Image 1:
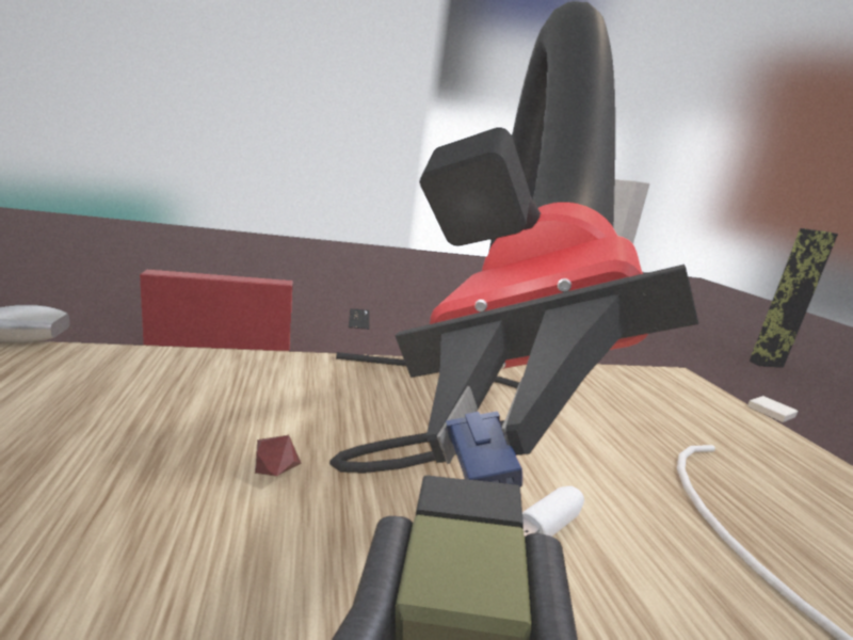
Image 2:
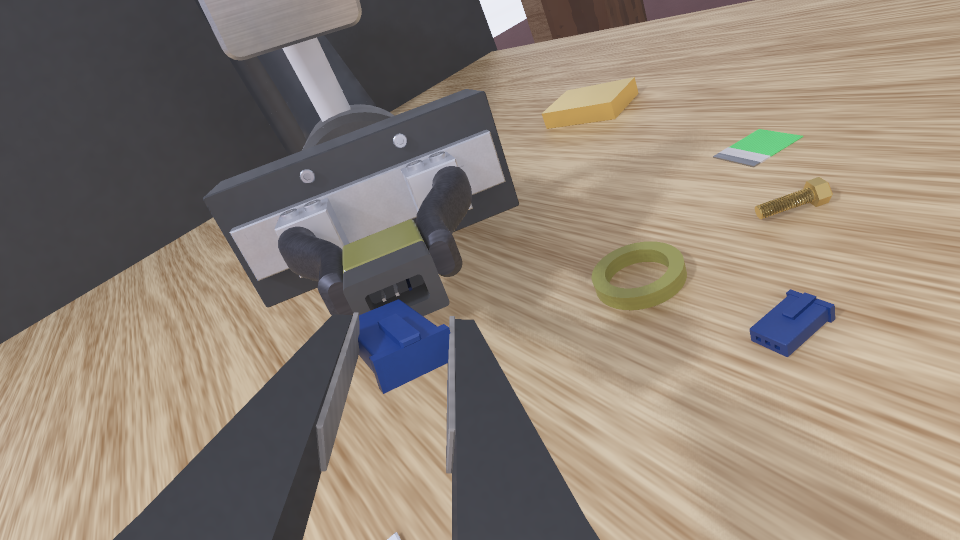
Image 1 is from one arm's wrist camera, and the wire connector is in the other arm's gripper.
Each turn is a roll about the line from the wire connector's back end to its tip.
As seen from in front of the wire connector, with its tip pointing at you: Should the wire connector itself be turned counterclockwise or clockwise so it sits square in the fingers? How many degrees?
Counterclockwise, 18°
